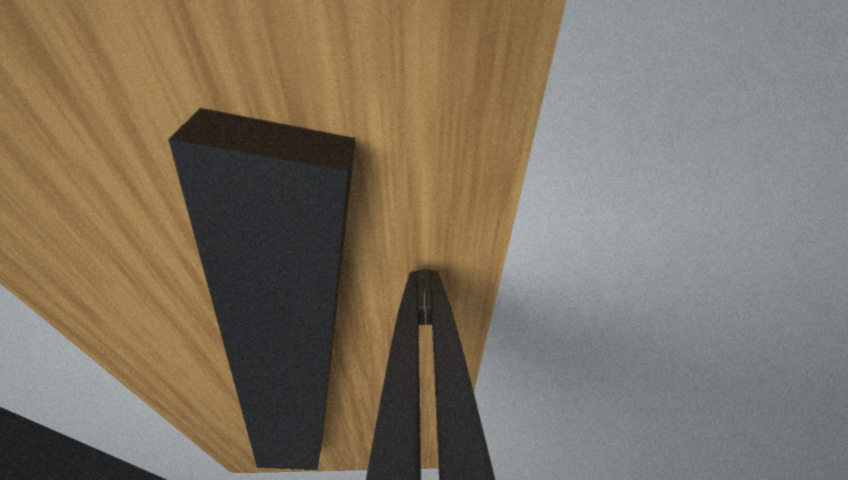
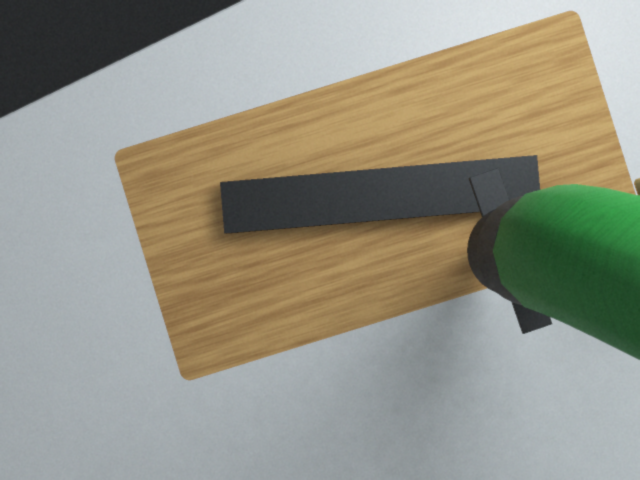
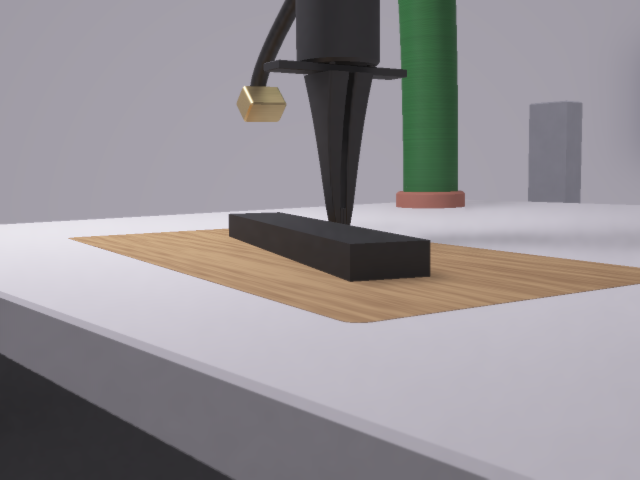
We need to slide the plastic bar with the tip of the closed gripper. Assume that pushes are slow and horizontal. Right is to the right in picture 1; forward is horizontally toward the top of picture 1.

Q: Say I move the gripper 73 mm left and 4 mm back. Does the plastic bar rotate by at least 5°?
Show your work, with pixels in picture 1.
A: The push goes from [424, 278] to [238, 288].
In picture 1, it goes mostly left.
The center of mass is at [285, 371]. Projected to the push's height, it's at [287, 364].
The push's line passes above the center of mass.
Pushing left, above the center of mass, turns it counterclockwise.
Answer: Yes

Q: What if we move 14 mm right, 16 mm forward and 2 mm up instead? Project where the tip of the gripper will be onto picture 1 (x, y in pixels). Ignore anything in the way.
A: [463, 251]
